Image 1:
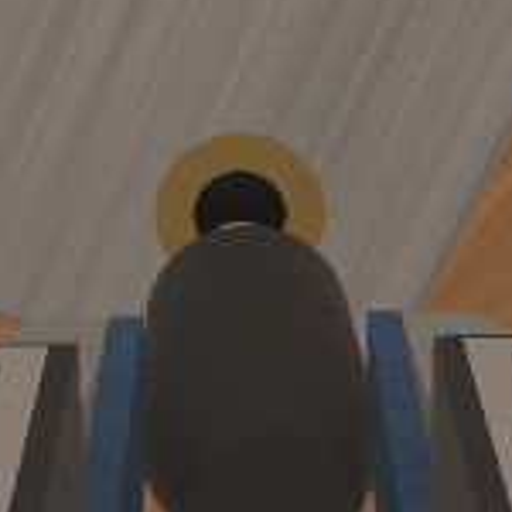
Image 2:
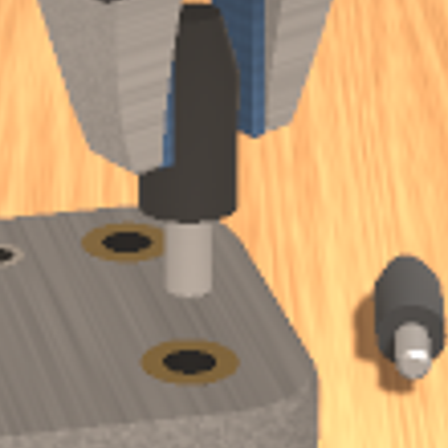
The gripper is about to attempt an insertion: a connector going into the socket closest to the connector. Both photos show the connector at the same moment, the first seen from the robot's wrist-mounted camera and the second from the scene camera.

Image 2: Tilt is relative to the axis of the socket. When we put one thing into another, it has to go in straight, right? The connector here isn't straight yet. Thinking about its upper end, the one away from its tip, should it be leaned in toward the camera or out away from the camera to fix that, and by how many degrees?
In toward the camera, 4 degrees.
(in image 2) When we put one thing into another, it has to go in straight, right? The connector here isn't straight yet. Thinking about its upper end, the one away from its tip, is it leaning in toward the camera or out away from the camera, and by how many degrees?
Out away from the camera, 4 degrees.
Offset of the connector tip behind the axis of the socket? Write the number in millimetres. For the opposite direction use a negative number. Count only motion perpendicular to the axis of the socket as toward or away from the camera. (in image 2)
0
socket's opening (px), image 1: (239, 214)
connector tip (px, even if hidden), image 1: (239, 260)
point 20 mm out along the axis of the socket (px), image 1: (239, 337)
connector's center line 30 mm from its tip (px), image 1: (264, 470)
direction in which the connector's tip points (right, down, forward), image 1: [-0.04, -0.22, 0.98]
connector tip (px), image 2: (188, 293)
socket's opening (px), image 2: (189, 362)
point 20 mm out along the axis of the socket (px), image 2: (189, 206)
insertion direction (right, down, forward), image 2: [0.05, 0.91, 0.41]
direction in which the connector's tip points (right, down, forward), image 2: [0.05, 0.94, 0.35]
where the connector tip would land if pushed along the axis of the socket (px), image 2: (188, 361)
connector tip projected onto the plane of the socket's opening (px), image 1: (239, 211)
